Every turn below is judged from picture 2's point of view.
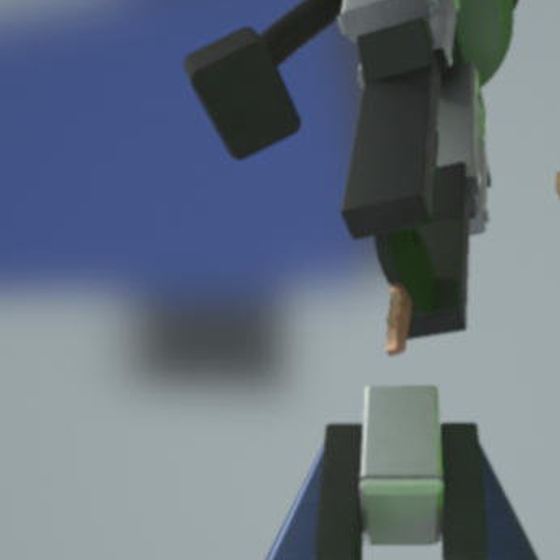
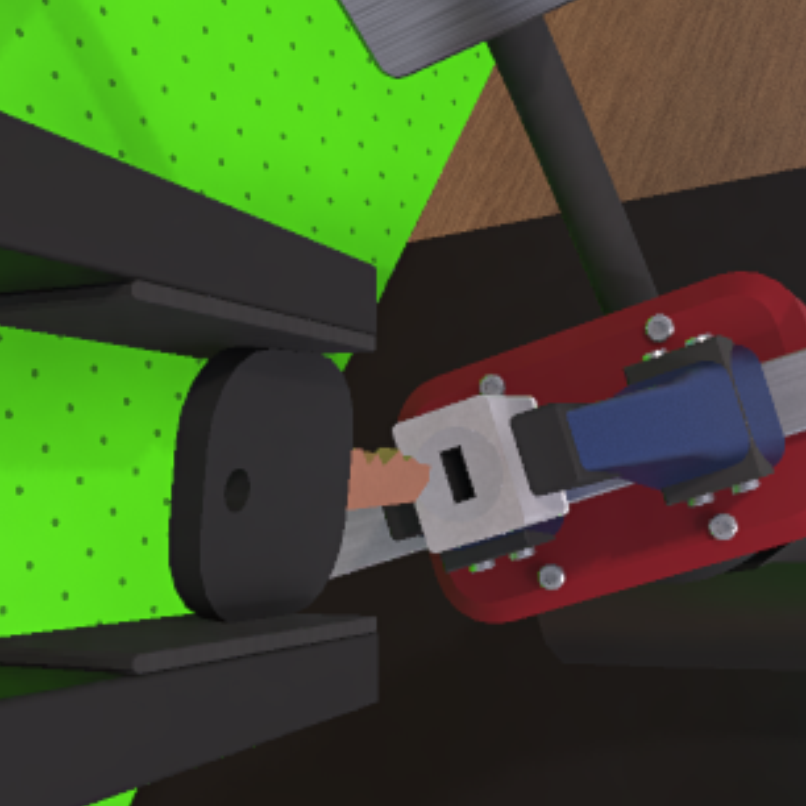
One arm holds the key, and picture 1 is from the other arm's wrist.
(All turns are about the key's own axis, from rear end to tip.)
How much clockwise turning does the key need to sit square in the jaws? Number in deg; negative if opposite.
-8.2
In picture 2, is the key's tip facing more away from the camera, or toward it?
Away
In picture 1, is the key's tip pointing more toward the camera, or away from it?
Toward
